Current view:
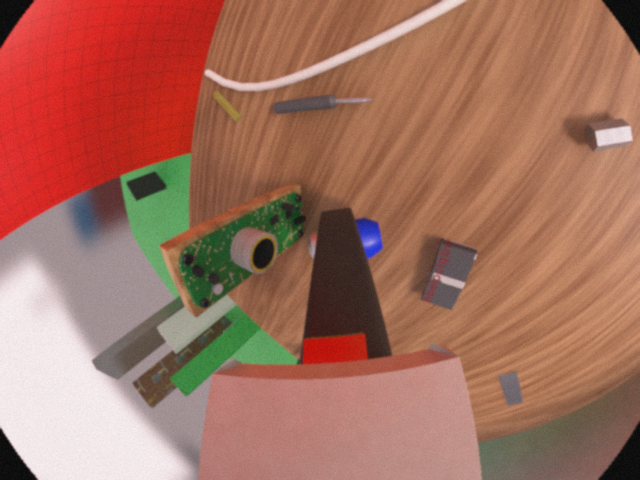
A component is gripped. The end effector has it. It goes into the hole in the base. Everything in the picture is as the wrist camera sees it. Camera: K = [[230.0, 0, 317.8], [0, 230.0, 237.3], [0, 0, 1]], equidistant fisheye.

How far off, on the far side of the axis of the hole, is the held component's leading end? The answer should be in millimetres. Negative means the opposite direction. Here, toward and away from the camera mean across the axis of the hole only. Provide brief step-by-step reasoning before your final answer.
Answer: Tip at [311, 247], hole at [263, 253]
Gap along the axis ≈ 17.4 mm
Pushed straight in, it lands at [287, 240]
Its miss has a component of 18.3 px to the far side
Scale that way ≈ 1.03 px/mm
Offset = 18.3 / 1.03 = 17.8 mm
Answer: 17.8

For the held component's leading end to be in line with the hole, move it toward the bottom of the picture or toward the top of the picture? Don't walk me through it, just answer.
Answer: Down

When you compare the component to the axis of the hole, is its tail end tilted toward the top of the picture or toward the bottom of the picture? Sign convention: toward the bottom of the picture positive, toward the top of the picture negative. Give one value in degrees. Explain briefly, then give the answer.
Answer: Tip at [311, 247]
30 mm back along its center line: [362, 238]
If it were straight, that would be at [359, 262]
The difference has a component of 24.7 px toward the top of the picture
At about 1.84 px/mm, that's 24.7 / 1.84 = 13.4 mm
Its tail end leans asin(13.4 / 30) = 27° that way, so its tip points toward the bottom of the picture
Answer: -27

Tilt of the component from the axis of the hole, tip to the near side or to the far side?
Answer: Near side
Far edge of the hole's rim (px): [273, 256]
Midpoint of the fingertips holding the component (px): [340, 233]
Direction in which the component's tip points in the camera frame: [-0.95, 0.18, 0.24]
